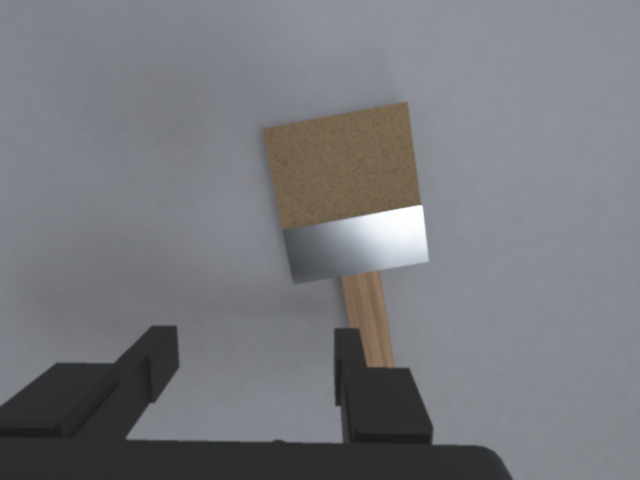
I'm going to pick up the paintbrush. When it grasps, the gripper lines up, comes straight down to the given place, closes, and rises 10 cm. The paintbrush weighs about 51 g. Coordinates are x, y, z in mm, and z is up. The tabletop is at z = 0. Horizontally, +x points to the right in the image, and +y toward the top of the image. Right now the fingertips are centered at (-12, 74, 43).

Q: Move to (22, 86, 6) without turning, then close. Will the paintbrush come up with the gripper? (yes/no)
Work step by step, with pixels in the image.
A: Open fingertips: (274, 288) and (403, 290)
Their height above the table: 6 mm
Way in: clear.
The fingers overlap it by 7 mm from their tips.
Width at the pads: 44 mm
Once gripped, the pads press on it about 10° from head-on.
Weight: about 51 g
Center of mass: (355, 248), 19 mm horizontally from the middle of where it's gripped
The pads can hold that.
Answer: yes

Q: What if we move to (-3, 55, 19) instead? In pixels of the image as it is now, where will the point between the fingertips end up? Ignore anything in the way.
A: (286, 362)

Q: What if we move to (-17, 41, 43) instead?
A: (248, 422)

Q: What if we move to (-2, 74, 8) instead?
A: (289, 313)
